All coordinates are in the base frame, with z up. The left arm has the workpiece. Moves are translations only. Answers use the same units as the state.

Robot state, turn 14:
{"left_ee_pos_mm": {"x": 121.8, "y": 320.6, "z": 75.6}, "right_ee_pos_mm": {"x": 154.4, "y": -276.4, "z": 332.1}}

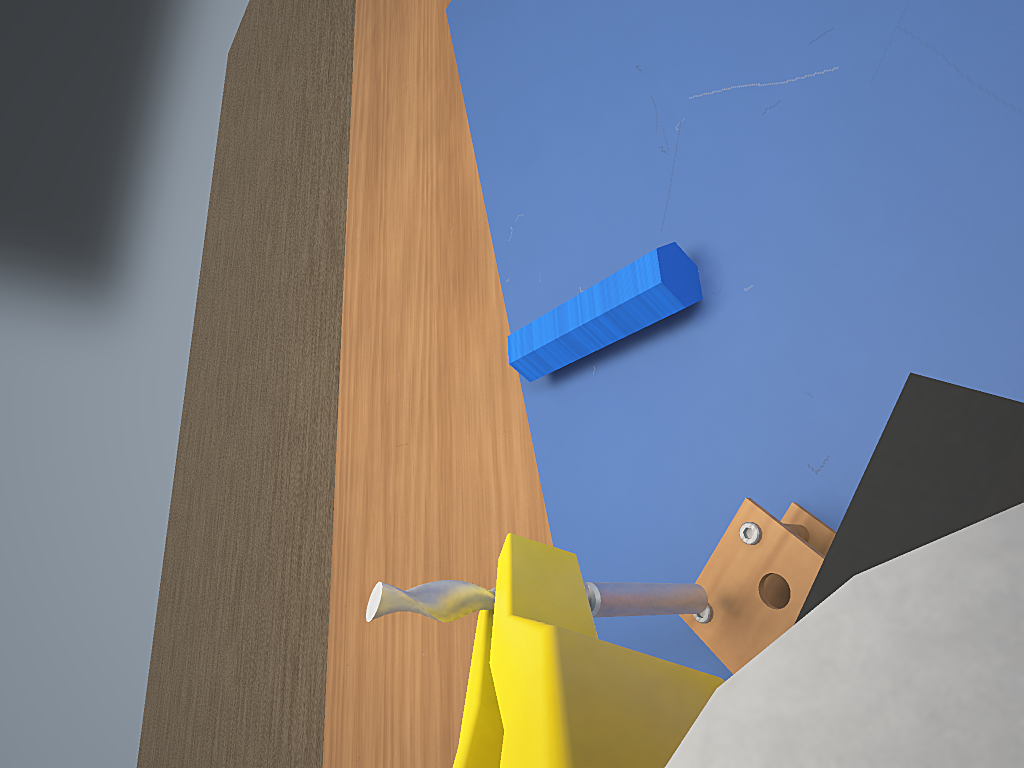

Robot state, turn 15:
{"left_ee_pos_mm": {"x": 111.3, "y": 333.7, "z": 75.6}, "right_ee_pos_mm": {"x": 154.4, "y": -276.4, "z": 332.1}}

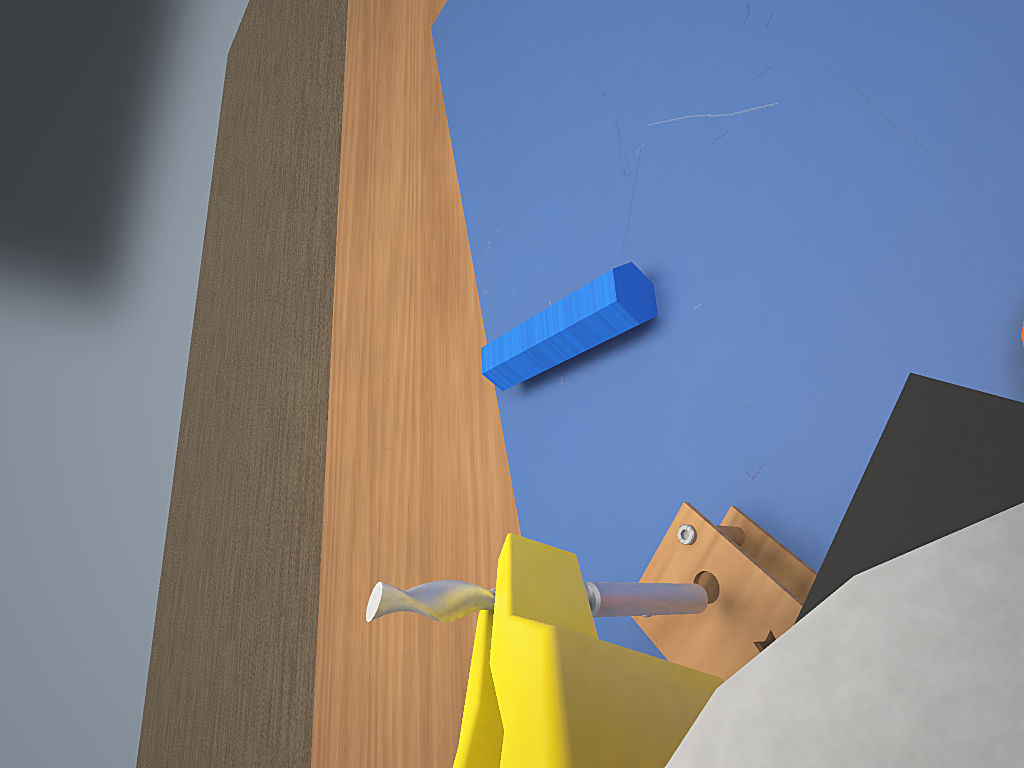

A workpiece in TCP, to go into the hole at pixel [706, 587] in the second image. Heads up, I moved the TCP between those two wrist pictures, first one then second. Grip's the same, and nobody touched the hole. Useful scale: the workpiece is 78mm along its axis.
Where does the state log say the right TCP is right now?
{"x": 154.4, "y": -276.4, "z": 332.1}
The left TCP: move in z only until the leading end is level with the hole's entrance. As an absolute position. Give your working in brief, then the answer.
Now at {"x": 111.3, "y": 333.7, "z": 75.6}
Move by {"x": 0.0, "y": 0.0, "z": -7.8}
x: 111.3 + 0.0 = 111.3
y: 333.7 + 0.0 = 333.7
z: 75.6 - 7.8 = 67.8
Answer: {"x": 111.3, "y": 333.7, "z": 67.8}
